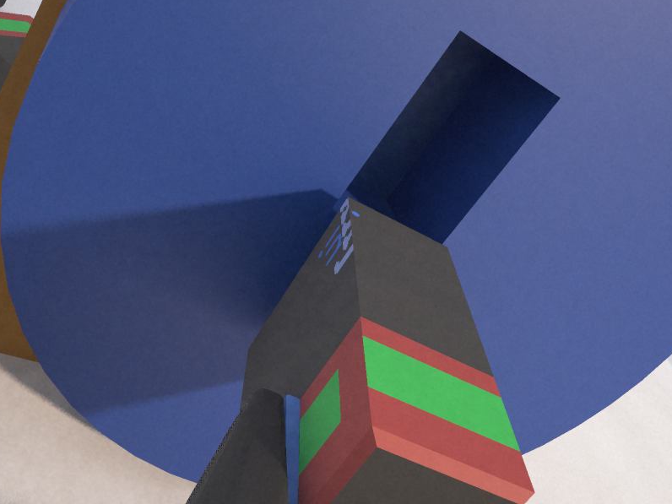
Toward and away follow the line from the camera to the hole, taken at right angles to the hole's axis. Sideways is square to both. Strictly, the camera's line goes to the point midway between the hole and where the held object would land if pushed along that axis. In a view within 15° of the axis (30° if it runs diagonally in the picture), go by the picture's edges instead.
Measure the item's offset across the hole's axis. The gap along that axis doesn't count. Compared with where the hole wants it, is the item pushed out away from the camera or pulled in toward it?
Pushed out
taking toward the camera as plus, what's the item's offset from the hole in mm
-9 mm
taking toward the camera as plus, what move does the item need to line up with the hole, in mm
+9 mm
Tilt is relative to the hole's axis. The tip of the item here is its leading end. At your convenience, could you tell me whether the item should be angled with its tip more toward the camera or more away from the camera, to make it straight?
Toward
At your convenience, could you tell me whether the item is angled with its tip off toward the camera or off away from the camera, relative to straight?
Away
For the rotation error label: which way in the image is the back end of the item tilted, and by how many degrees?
Left, 7.5°
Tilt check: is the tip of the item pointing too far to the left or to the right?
right
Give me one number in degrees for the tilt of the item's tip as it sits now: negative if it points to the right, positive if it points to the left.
-7.5°
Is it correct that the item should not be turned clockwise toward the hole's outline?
No
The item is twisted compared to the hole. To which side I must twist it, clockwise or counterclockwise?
Clockwise
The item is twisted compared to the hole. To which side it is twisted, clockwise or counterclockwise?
Counterclockwise
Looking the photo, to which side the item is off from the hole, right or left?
Left
